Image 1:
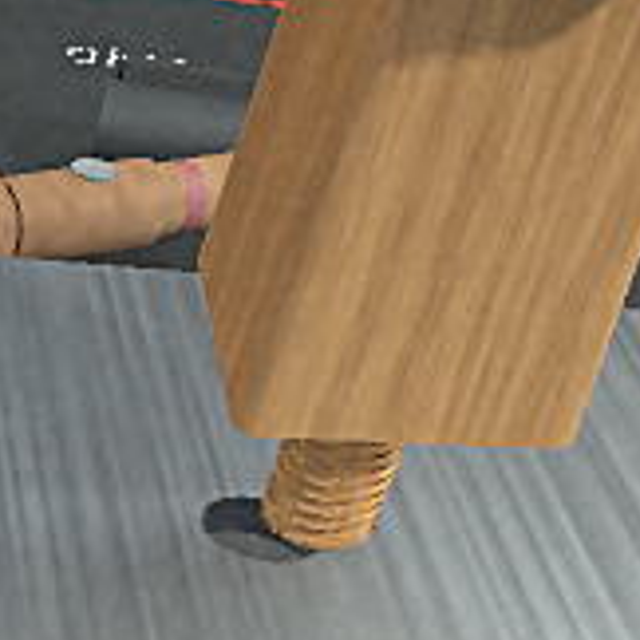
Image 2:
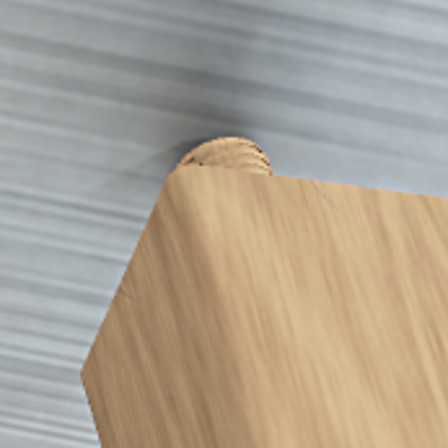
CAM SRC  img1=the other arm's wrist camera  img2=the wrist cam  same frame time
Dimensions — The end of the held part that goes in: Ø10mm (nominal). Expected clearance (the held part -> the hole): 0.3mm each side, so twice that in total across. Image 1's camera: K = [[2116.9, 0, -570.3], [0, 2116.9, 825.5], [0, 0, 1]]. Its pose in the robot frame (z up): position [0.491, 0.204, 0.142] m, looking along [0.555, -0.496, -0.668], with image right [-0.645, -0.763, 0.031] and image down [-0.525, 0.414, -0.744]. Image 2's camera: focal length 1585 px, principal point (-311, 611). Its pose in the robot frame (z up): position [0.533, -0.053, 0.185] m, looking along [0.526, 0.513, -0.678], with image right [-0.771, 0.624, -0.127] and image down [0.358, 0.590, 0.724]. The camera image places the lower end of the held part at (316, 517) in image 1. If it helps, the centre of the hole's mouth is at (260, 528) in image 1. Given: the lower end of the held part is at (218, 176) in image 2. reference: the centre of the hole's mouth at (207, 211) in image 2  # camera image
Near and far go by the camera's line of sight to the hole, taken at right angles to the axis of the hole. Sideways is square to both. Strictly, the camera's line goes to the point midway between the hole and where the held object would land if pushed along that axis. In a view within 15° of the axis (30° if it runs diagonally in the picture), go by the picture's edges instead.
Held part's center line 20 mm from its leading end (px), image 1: (380, 332)
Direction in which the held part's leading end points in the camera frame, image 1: [0.04, 0.67, 0.74]
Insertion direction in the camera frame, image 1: [-0.03, 0.74, 0.67]
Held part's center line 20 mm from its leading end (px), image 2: (259, 306)
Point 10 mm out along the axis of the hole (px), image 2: (217, 266)
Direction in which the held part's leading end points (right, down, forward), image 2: [0.02, -0.78, 0.63]
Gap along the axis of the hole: 1 mm
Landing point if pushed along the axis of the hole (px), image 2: (217, 170)
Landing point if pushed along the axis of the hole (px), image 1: (312, 528)
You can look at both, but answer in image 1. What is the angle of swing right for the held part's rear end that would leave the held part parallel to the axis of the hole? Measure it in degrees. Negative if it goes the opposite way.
1
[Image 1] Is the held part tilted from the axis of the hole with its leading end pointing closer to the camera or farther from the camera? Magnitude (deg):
8° farther
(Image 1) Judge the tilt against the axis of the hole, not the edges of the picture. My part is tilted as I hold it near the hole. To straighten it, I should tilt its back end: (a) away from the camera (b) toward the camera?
a
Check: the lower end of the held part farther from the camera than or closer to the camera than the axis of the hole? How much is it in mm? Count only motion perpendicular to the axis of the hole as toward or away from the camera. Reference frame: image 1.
2 mm farther
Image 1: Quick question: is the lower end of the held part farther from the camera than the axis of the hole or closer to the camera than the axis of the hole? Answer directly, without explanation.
Farther
